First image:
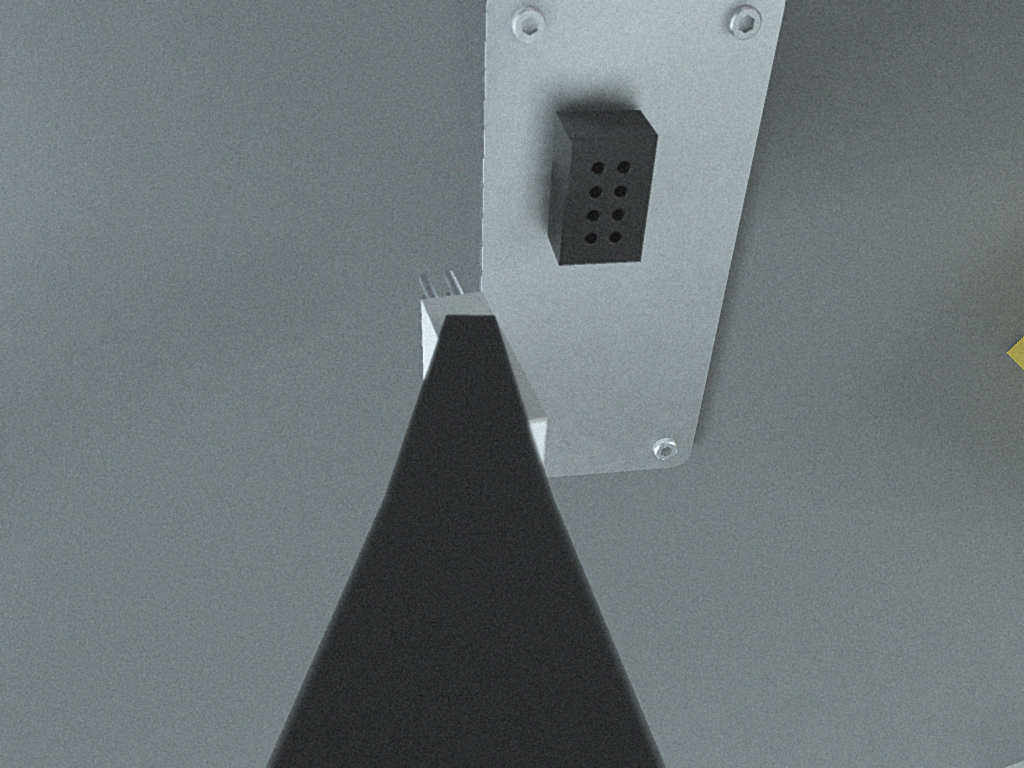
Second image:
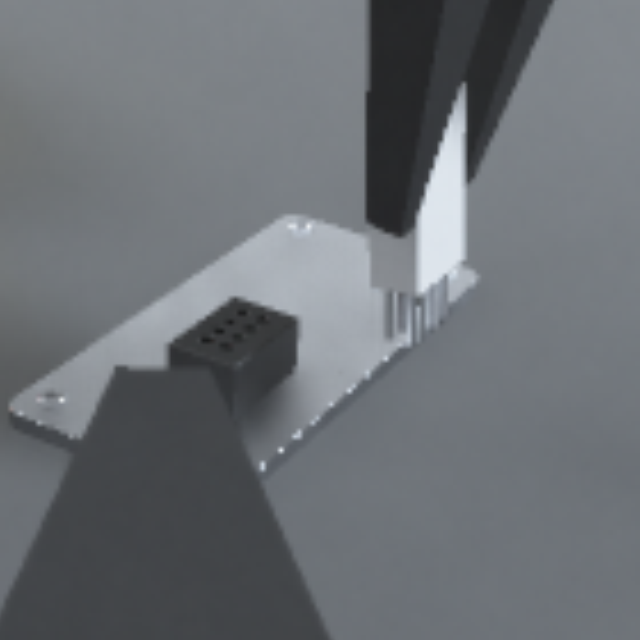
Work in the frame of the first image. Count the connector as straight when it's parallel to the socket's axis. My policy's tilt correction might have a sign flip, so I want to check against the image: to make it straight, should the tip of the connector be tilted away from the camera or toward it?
The tip should be tilted away from the camera.
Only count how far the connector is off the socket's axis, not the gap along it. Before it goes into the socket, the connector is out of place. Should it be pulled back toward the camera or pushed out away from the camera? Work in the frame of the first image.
Pulled back
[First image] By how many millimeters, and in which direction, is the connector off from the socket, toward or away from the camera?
6.1 mm away from the camera
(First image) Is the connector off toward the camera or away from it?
away
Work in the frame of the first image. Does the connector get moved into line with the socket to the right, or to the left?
right
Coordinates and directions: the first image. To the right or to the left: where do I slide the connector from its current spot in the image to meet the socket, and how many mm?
To the right, 26.9 mm
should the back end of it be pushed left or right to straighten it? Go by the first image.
left
